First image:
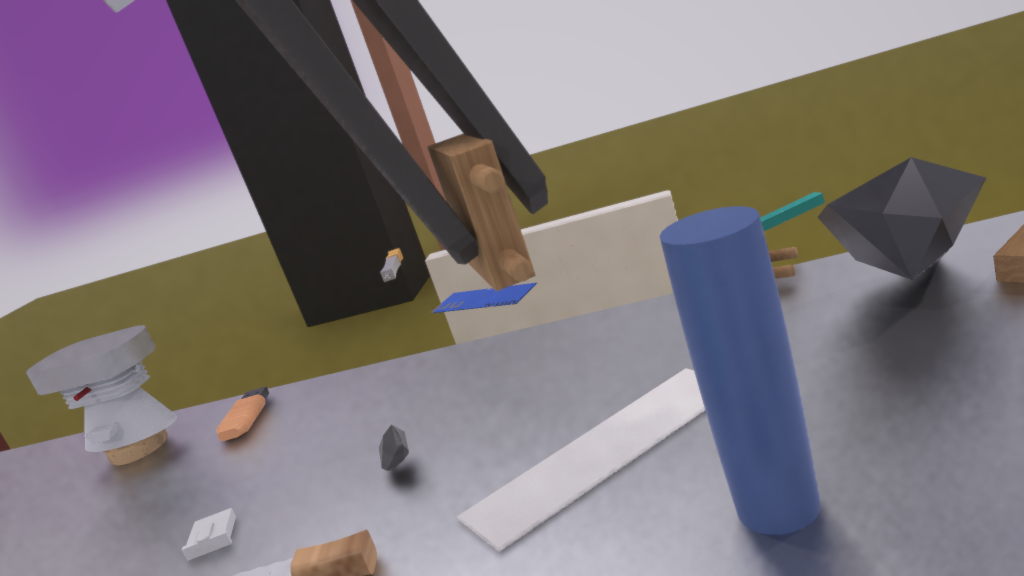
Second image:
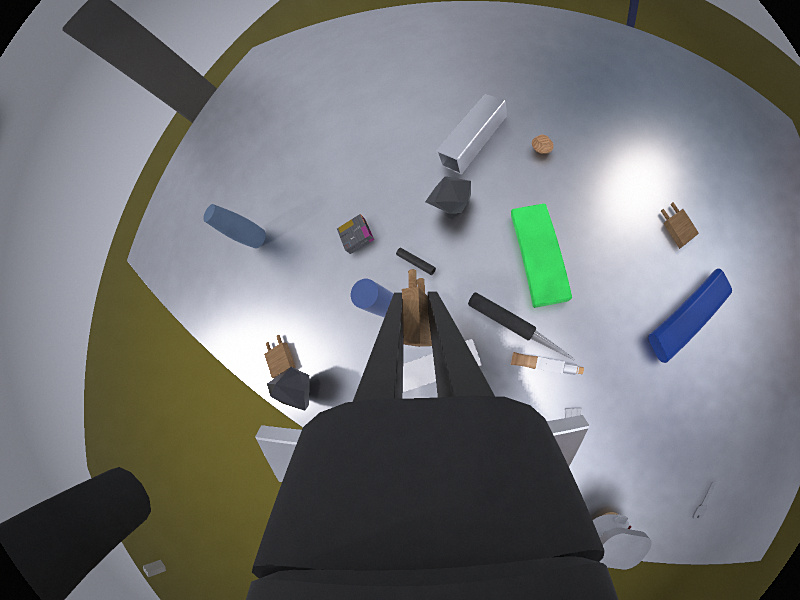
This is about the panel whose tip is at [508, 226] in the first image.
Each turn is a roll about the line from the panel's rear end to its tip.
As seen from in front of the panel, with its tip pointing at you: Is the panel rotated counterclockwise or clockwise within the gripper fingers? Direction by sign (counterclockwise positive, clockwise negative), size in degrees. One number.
-16.0
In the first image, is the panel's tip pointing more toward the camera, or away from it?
Toward
